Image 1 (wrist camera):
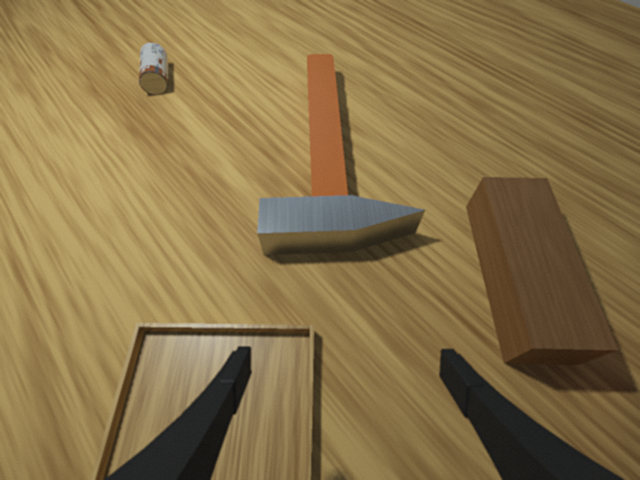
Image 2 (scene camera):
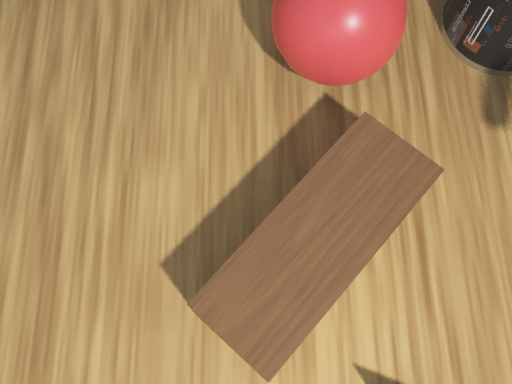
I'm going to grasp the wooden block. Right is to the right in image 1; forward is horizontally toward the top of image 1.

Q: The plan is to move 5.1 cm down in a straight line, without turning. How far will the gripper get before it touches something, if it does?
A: All the way
